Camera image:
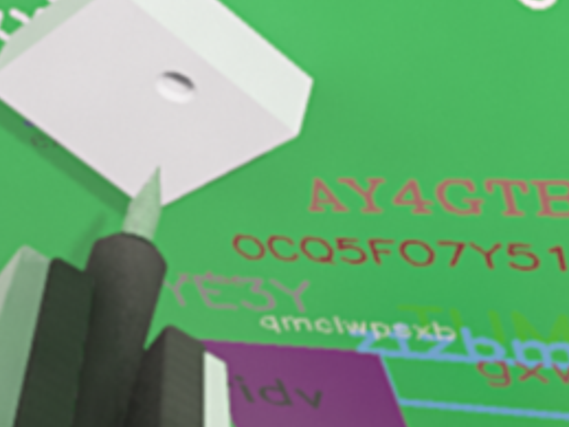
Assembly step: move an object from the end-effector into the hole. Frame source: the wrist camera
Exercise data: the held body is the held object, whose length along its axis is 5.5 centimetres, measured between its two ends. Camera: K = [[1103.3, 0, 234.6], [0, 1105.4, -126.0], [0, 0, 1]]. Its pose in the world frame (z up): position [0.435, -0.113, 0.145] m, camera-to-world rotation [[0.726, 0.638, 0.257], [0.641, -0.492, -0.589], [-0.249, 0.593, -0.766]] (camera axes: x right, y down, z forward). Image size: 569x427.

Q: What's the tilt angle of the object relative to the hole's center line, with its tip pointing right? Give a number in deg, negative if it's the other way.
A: -3
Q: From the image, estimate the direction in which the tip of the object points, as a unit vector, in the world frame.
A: [-0.06, 0.02, -1.00]
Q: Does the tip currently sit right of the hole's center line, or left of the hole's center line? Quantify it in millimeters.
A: Right, 2.2 mm
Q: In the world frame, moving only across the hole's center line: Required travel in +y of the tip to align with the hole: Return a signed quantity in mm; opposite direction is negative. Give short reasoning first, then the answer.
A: Move right ≈ -2.2 mm, along [0.90, 0.44, 0.00]
Move away from the camera ≈ 4.4 mm, along [0.44, -0.90, 0.00]
y: -2.2 × 0.44 + 4.4 × -0.9 = -4.9 mm
Answer: -4.9
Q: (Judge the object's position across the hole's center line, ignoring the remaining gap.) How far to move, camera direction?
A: 4.4 mm away from the camera.
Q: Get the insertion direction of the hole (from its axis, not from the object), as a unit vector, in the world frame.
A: [0.00, 0.00, -1.00]
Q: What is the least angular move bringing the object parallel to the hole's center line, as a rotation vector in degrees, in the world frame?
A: [-1, -4, 0]
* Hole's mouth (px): (175, 86)
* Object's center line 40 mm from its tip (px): (81, 407)
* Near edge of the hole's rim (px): (179, 76)
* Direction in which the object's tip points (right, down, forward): [0.22, -0.64, 0.74]
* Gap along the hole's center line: 20.5 mm
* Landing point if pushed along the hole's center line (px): (192, 76)
